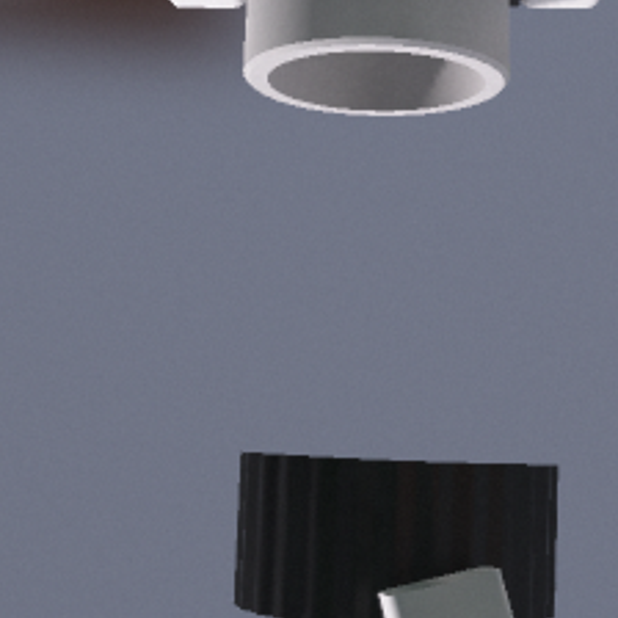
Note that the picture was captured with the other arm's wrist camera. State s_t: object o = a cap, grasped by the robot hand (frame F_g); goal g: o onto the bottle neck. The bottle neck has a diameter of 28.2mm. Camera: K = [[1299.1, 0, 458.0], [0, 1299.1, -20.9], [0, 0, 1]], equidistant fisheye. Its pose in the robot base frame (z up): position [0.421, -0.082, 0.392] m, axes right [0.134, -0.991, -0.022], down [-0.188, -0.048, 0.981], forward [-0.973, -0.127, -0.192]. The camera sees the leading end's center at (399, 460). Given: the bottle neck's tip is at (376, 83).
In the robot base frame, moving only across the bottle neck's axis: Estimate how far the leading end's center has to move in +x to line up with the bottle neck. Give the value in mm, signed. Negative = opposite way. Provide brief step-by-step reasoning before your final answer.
Move right ≈ -2.9 mm, along [0.08, -1.00, -0.01]
Move away from the camera ≈ -12.0 mm, along [-0.98, -0.08, 0.17]
x: -2.9 × 0.08 + -12.0 × -0.98 = 11.5 mm
Final answer: 11.5

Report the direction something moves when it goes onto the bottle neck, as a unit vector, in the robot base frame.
[-0.17, 0.00, -0.99]

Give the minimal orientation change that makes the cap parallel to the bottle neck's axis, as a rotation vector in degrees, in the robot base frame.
[2, -1, 0]

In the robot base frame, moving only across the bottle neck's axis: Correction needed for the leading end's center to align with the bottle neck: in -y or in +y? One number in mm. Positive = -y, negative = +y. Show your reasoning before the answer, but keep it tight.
Move right ≈ -2.9 mm, along [0.08, -1.00, -0.01]
Move away from the camera ≈ -12.0 mm, along [-0.98, -0.08, 0.17]
y: -2.9 × -1.0 + -12.0 × -0.08 = 3.9 mm
Final answer: -3.9

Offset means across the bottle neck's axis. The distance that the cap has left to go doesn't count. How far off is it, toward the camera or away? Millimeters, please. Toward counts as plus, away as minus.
-12.0 mm

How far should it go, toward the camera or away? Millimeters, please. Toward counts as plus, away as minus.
+12.0 mm

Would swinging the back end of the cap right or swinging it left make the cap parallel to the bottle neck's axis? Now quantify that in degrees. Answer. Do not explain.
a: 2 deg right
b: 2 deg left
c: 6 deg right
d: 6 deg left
a

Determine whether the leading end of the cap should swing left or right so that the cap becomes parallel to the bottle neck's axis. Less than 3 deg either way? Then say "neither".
neither

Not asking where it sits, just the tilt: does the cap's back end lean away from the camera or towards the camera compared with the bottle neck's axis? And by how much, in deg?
1 deg towards

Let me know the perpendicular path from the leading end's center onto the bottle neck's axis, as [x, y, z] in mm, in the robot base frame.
[11.6, 3.9, -1.9]
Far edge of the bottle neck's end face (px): (377, 115)
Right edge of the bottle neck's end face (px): (503, 85)
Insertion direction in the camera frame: [0.00, -0.94, 0.35]
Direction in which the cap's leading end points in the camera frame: [0.03, -0.93, 0.36]
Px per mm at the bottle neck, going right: 9.5
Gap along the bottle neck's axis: 39.4 mm
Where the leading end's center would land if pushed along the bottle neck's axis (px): (402, 112)
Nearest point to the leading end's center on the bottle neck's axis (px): (371, 461)
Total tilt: 2 deg
